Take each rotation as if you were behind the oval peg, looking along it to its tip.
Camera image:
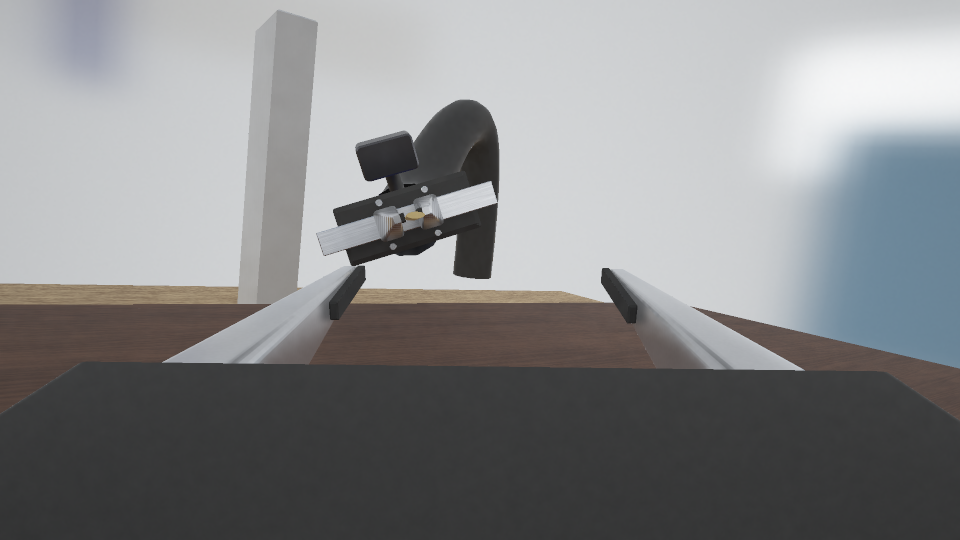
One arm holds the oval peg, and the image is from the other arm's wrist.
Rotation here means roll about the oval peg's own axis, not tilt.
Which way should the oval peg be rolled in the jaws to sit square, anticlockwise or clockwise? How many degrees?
Clockwise, 15 deg
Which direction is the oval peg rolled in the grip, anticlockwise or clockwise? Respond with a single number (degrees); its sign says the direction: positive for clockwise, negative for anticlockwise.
-15
